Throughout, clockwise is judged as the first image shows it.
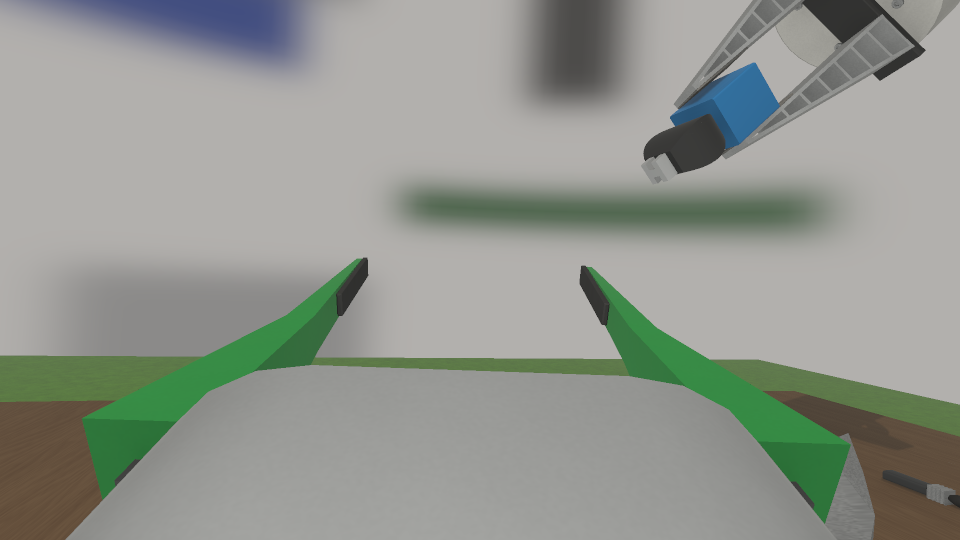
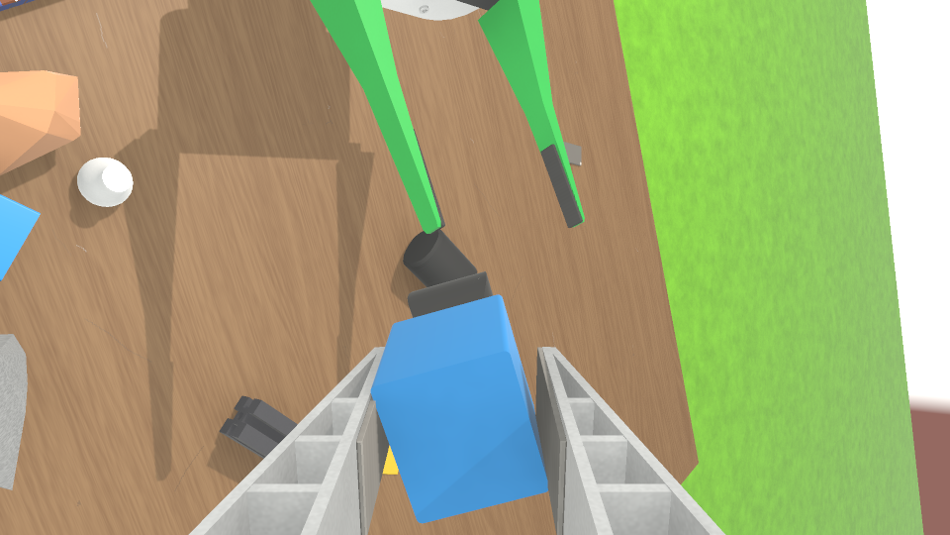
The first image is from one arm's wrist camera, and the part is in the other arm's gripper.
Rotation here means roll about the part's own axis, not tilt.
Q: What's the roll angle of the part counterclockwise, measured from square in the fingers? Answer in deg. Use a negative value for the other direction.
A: -16
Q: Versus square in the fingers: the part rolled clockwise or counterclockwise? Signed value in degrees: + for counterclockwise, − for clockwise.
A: -16
